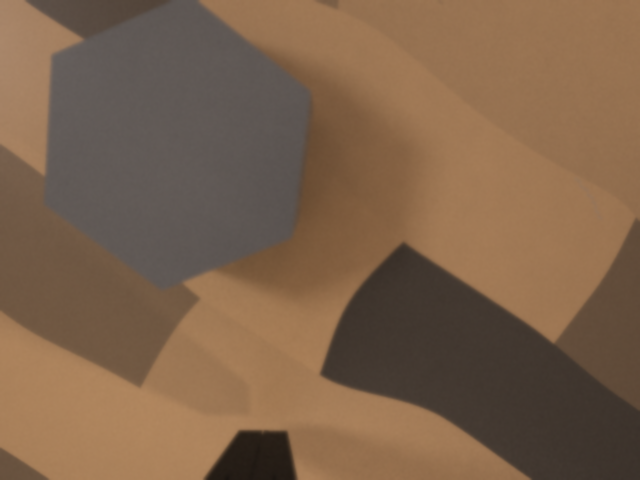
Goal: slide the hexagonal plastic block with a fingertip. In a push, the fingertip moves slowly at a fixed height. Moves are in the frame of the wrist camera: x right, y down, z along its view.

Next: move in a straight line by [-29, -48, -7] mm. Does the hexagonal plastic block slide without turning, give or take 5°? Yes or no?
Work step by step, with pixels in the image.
The push goes from [263, 446] to [80, 171].
In the image, it goes mostly up.
The center of mass is at [192, 150]. Projected to the push's height, it's at [196, 151].
The push's line passes left of the center of mass.
Pushing up, left of the center of mass, turns it clockwise.
Answer: No
